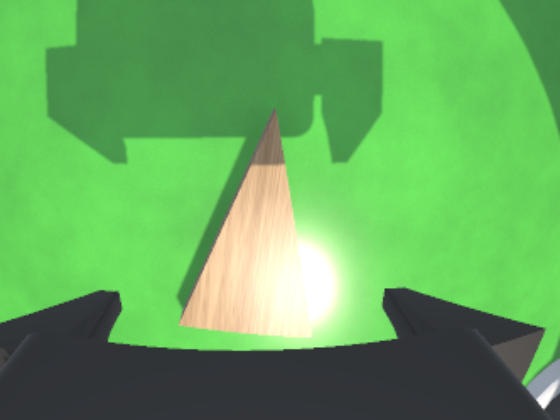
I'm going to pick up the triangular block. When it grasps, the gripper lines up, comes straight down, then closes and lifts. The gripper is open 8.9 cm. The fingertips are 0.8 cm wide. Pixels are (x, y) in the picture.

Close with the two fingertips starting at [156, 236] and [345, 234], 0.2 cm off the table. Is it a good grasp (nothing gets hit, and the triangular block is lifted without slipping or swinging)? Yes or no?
Yes
